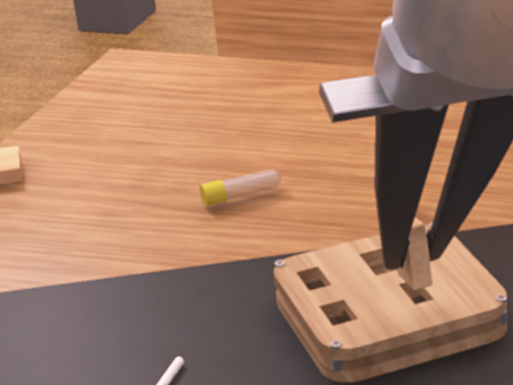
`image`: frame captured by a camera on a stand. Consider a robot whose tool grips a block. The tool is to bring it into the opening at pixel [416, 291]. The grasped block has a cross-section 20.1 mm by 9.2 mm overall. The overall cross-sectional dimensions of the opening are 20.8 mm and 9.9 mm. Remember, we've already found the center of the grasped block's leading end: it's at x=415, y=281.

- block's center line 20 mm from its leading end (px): x=409, y=241
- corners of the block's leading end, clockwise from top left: x=399, y=276, x=415, y=271, x=431, y=285, x=415, y=290
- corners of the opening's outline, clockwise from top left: x=398, y=284, x=417, y=279, x=434, y=299, x=415, y=304
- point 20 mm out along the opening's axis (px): x=414, y=256
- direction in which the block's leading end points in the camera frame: [0.09, 0.92, 0.39]
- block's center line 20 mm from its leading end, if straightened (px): x=413, y=243
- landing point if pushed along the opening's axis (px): x=417, y=318

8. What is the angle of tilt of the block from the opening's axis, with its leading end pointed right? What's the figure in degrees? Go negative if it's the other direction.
4

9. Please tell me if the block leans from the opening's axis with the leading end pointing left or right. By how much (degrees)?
right, 4 deg

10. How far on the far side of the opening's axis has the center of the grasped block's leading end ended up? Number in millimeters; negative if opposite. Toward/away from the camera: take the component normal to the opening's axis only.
-23.3

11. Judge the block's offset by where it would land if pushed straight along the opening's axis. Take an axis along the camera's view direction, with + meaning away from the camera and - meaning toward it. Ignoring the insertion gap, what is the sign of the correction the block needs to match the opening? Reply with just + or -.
+

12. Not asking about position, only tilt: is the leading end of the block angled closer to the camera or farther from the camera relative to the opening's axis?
closer

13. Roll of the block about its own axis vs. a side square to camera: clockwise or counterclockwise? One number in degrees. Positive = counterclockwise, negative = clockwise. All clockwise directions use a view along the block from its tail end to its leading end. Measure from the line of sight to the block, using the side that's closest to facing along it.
19
